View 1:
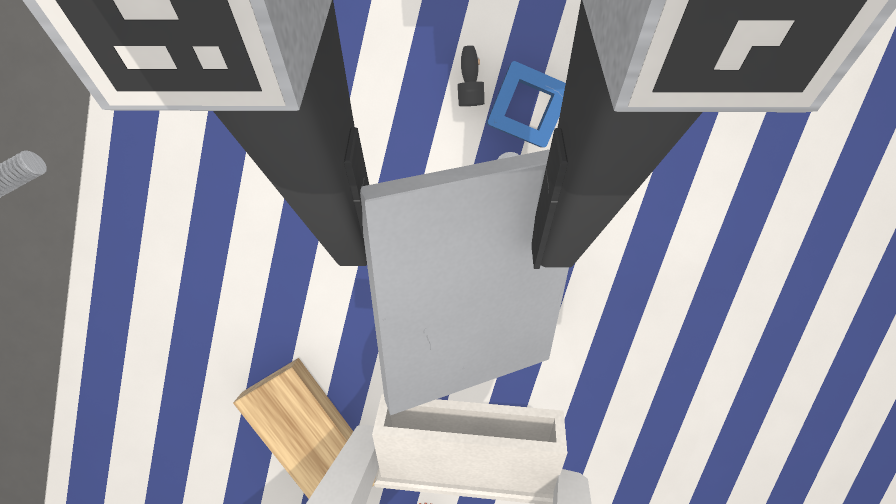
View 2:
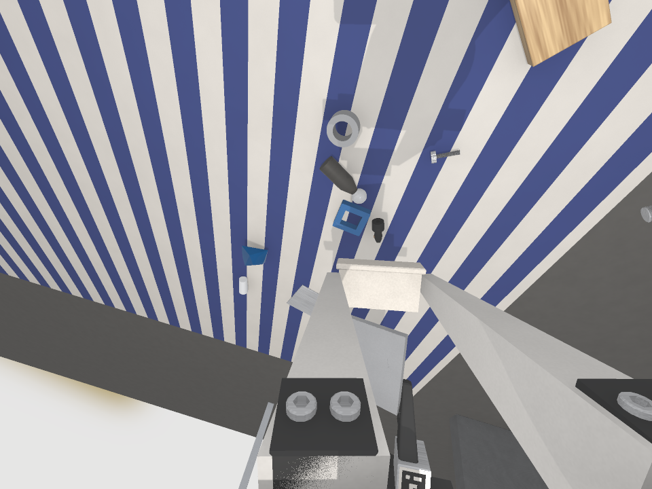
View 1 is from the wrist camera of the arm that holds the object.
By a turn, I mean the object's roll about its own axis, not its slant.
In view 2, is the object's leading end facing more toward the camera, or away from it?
toward
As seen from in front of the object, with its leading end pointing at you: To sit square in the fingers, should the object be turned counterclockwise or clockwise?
counterclockwise
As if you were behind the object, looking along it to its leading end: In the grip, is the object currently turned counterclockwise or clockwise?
counterclockwise
